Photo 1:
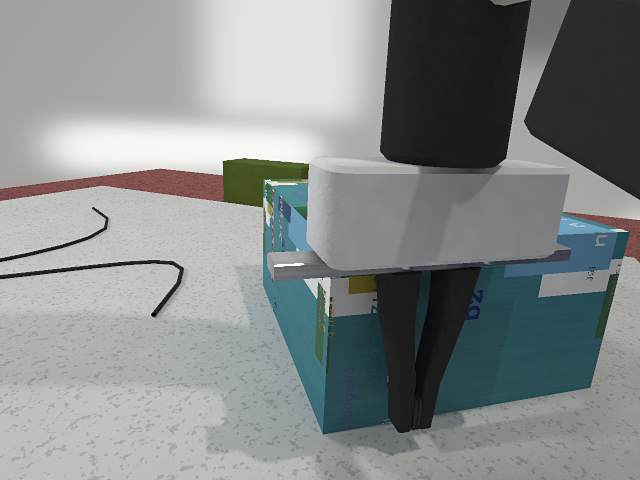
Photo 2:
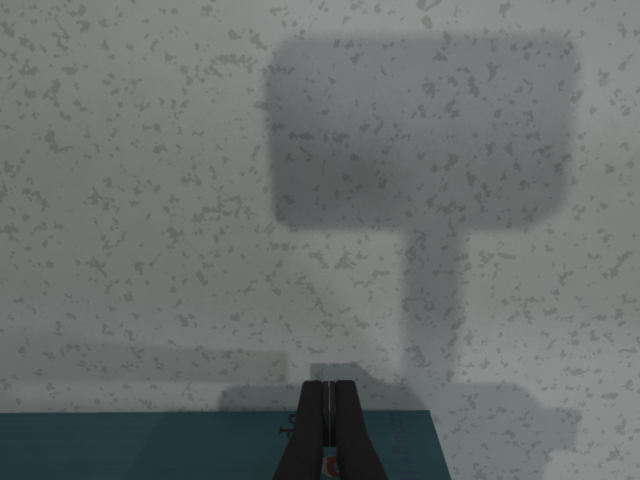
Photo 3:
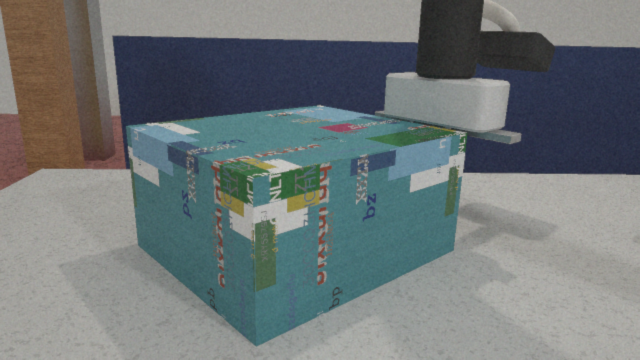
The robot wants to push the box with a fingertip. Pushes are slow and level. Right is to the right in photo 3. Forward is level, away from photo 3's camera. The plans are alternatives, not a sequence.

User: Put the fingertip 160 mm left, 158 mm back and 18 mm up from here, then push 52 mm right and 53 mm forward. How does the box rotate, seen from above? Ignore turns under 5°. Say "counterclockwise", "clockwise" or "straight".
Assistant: counterclockwise

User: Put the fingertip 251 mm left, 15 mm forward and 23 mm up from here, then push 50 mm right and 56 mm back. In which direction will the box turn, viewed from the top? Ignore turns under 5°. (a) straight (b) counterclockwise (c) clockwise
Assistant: b

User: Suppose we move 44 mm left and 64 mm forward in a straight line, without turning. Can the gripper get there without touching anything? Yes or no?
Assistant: Yes
